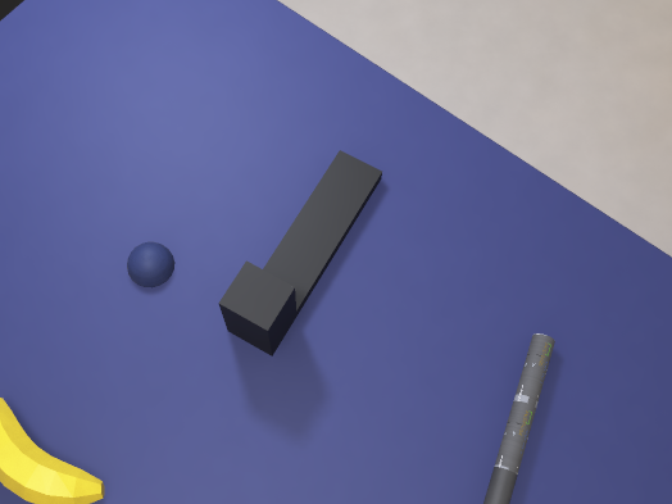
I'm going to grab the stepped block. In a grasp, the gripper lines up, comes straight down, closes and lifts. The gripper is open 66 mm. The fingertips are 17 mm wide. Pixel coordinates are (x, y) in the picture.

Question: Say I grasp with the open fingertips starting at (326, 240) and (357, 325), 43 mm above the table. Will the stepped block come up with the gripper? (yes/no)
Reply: no
